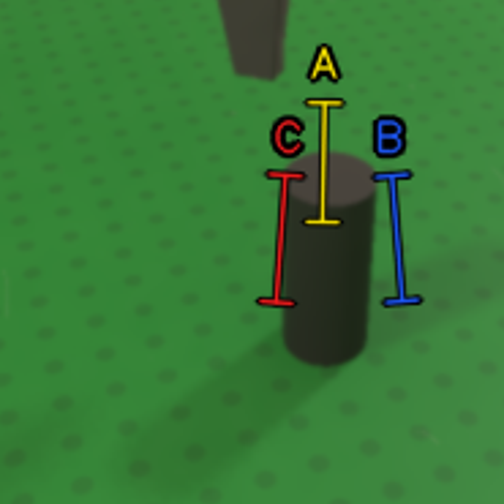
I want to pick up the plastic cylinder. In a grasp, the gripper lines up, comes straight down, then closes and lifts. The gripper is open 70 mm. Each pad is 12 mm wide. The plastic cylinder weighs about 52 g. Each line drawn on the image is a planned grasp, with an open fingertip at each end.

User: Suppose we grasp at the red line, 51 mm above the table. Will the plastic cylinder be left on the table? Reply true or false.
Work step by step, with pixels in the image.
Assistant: Open fingertips: [276, 302] and [285, 175]
Way in: clear.
The fingers overlap it by 22 mm from their tips.
They only catch its edge, so the first finger pushes it aside.
Answer: true
